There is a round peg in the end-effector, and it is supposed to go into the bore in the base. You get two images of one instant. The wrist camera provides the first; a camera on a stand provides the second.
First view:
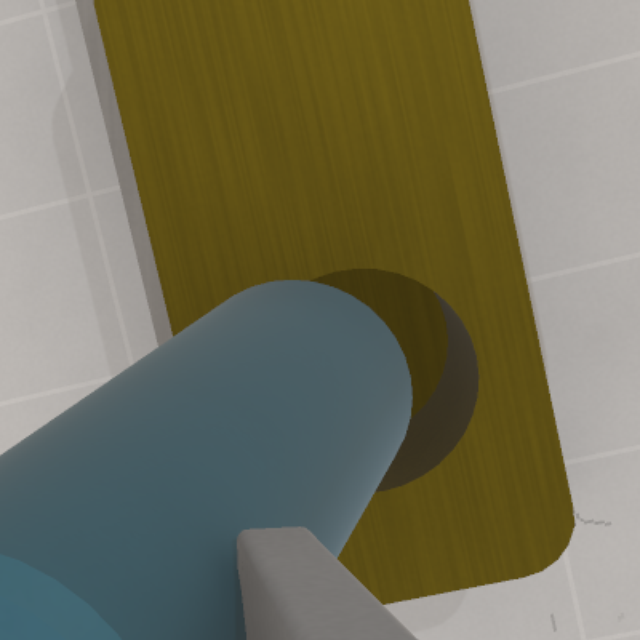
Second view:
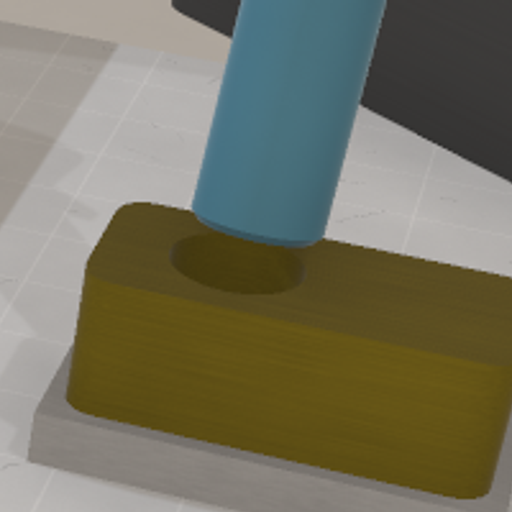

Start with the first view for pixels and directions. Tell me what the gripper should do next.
Swing the round peg's back end 13° right, pivoting on its tip. Move the round peg 8.9 mm right and 0.6 mm toward the top of the picture. Then guide it straight in.

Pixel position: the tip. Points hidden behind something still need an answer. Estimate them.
[295, 391]

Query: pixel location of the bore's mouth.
[360, 382]

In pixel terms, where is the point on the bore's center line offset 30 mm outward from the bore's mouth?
[380, 426]

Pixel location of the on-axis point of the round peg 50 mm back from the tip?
[213, 480]

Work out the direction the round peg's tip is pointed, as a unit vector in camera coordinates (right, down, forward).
[0.38, -0.20, 0.90]

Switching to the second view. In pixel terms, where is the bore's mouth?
[237, 263]

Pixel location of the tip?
[255, 229]

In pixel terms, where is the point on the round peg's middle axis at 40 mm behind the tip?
[299, 57]

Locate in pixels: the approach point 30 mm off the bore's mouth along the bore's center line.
[260, 141]

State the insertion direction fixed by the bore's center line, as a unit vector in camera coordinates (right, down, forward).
[-0.07, 0.83, 0.56]

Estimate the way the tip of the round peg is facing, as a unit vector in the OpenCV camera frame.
[-0.18, 0.91, 0.38]

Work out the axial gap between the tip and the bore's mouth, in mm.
5.2 mm

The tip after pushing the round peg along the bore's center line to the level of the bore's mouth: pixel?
[251, 249]

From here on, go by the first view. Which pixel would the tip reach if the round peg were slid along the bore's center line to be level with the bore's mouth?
[294, 384]

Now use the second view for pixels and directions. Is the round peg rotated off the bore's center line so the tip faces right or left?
left

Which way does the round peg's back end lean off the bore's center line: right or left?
right
